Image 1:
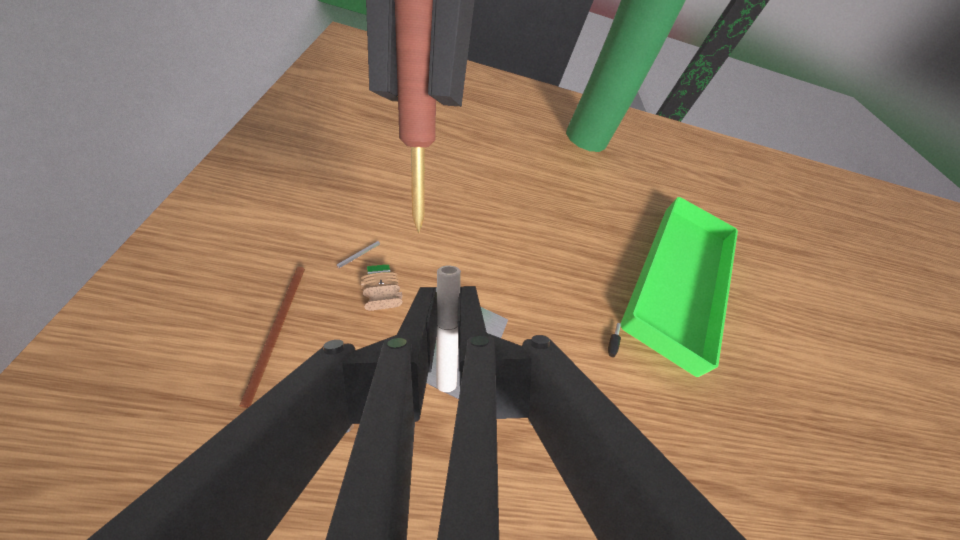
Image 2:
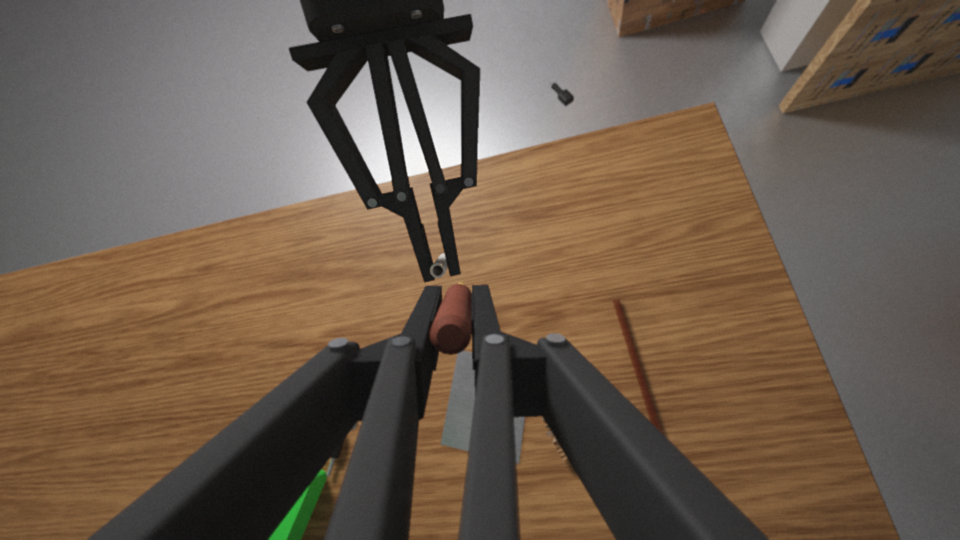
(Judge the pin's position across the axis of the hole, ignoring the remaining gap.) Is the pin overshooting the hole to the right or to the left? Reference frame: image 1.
left
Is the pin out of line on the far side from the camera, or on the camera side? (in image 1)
On the far side from the camera, 9.0 mm.
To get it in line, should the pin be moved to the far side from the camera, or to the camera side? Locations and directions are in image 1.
To the camera side, 9.0 mm.
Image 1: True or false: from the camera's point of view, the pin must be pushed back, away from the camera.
False
